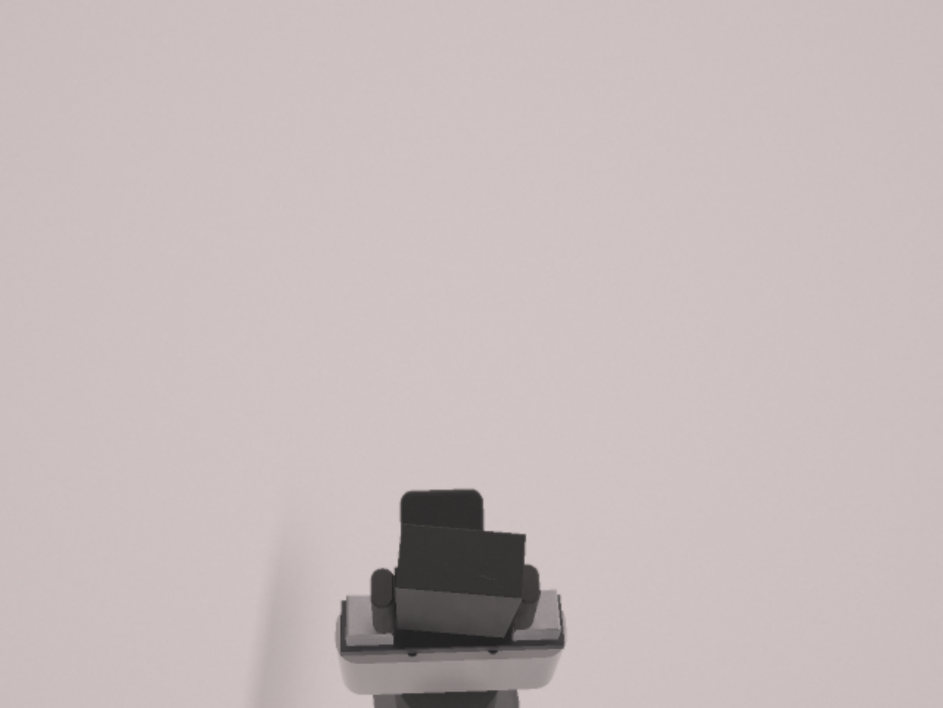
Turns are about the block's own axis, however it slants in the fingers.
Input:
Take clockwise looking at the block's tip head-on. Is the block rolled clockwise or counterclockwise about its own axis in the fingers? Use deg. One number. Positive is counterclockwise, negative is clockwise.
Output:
-6
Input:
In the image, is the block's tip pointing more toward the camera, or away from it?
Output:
Toward
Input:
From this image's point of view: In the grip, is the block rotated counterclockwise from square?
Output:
No
